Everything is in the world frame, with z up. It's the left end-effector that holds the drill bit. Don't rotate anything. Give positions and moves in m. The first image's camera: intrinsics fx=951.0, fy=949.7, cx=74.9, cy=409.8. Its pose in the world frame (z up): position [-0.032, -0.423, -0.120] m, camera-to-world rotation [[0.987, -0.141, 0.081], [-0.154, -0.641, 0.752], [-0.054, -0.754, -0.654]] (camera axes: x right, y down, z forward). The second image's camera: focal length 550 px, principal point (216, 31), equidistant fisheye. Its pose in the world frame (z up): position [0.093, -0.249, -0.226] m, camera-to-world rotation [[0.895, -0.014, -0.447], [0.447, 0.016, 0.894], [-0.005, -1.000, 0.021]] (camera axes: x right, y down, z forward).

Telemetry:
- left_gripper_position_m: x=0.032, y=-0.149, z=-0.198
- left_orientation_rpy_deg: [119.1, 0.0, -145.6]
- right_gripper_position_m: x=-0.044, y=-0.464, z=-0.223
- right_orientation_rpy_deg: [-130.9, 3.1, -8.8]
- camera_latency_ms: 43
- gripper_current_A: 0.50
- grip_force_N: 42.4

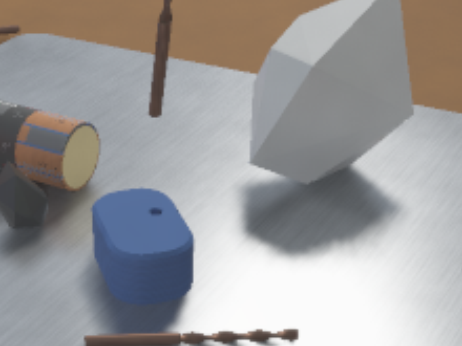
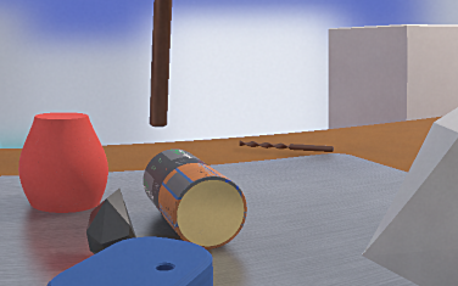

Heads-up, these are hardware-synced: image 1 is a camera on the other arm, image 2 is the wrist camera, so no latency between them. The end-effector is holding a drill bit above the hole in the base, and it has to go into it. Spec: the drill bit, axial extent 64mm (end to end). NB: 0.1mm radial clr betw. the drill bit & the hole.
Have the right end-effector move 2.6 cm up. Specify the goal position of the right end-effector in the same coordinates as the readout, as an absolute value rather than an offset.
x=-0.044, y=-0.464, z=-0.197
